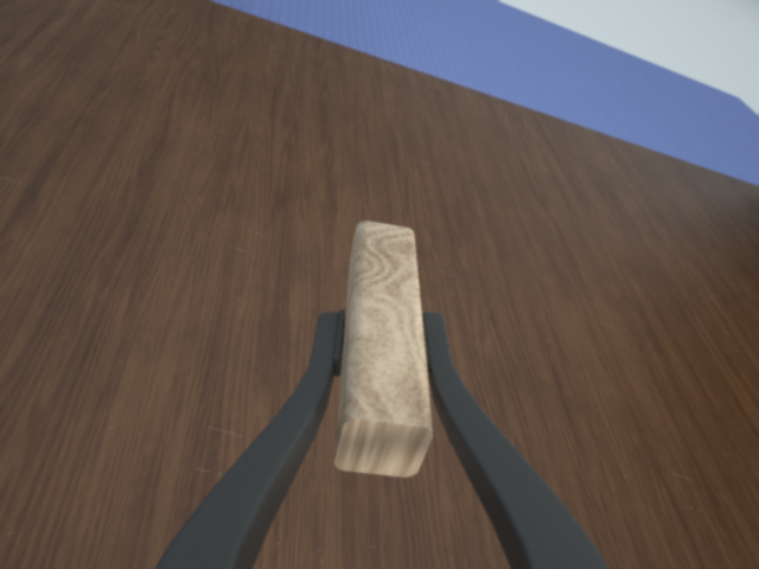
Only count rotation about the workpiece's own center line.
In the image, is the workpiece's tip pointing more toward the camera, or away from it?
away

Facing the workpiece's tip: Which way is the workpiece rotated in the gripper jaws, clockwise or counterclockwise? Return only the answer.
counterclockwise

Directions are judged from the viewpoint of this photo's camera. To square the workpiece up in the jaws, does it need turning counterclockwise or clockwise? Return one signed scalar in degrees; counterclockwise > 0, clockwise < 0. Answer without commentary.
11.1

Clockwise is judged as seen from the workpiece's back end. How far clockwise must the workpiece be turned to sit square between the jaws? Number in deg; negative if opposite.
-11.1

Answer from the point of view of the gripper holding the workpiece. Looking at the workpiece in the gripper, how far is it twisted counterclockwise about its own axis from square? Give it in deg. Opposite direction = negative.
-11.1
